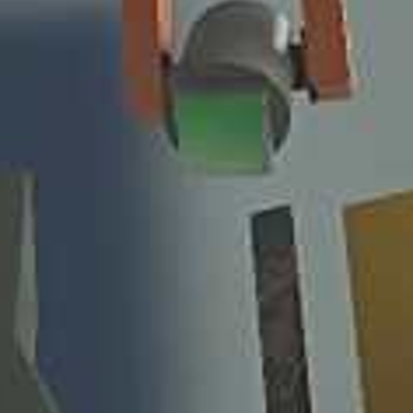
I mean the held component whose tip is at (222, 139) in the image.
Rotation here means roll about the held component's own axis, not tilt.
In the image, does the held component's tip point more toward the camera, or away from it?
toward
